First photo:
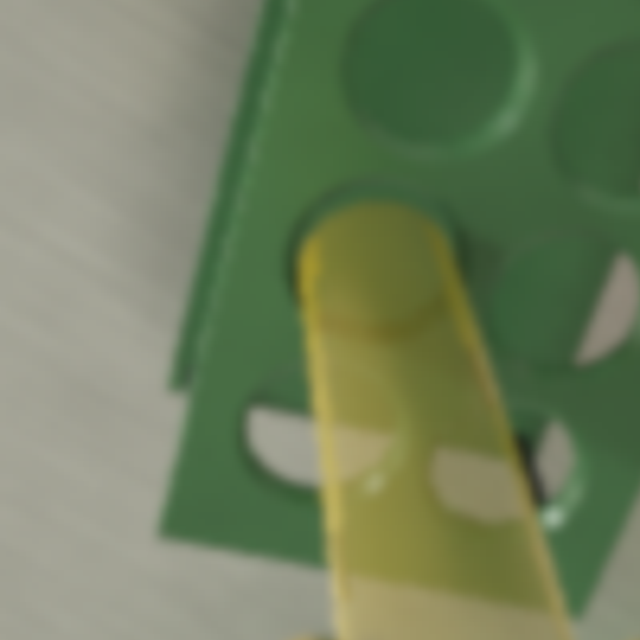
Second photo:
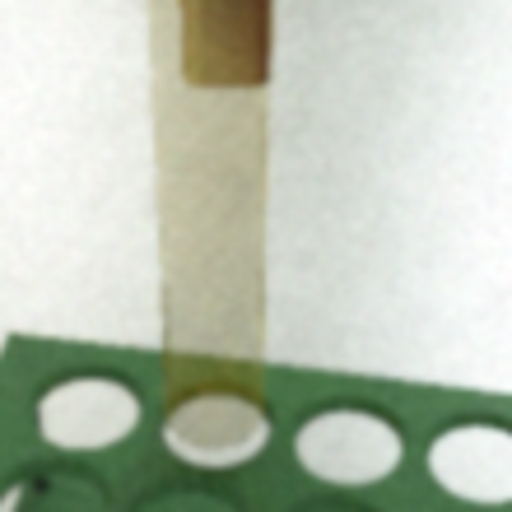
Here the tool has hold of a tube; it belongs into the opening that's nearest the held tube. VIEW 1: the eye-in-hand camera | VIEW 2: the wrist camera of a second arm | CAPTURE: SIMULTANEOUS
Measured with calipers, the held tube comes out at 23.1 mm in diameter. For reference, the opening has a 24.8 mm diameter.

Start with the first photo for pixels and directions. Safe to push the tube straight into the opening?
Yes. It's lined up and straight, so slide it straight in.
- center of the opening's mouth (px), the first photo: (377, 262)
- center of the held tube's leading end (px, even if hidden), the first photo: (376, 268)
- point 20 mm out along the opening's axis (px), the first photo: (390, 320)
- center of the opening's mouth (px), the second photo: (216, 421)
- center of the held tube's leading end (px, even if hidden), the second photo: (214, 416)
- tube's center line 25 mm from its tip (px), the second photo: (213, 339)
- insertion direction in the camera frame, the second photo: [-0.02, 0.77, 0.64]
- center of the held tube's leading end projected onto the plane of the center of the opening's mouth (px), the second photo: (214, 419)
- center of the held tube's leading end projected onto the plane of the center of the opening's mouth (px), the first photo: (375, 264)
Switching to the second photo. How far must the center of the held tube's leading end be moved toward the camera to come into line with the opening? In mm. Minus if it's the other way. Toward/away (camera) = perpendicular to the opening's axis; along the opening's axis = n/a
0.4
